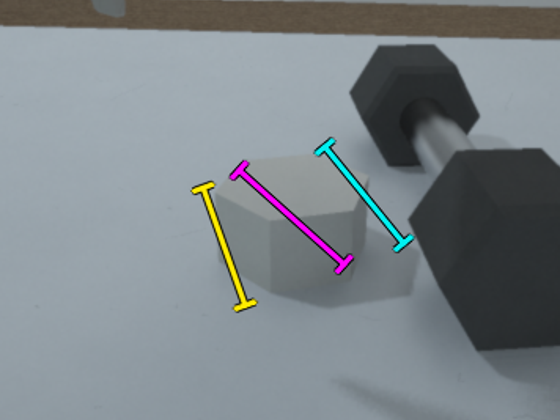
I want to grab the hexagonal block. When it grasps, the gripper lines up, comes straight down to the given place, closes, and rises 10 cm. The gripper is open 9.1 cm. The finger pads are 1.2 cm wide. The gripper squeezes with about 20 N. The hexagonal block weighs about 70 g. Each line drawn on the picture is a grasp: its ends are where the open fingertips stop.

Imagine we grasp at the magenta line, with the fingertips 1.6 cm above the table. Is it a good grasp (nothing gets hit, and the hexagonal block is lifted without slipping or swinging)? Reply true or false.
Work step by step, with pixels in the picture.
Open fingertips: [239, 170] and [344, 264]
Way in: clear.
The fingers overlap it by 1.5 cm from their tips.
Width at the pads: 5.7 cm
Once gripped, the pads press on it about 10° from head-on.
Weight: about 70 g
Center of mass: [294, 218], 0.2 cm horizontally from the middle of where it's gripped
The pads can hold that.
Answer: true
